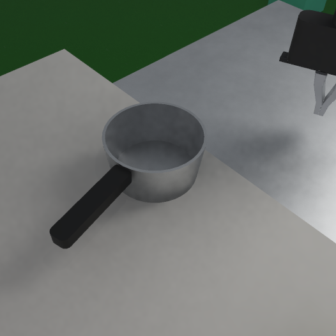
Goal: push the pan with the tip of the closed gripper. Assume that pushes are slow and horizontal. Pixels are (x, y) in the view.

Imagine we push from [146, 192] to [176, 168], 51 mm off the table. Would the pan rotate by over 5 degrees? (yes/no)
yes
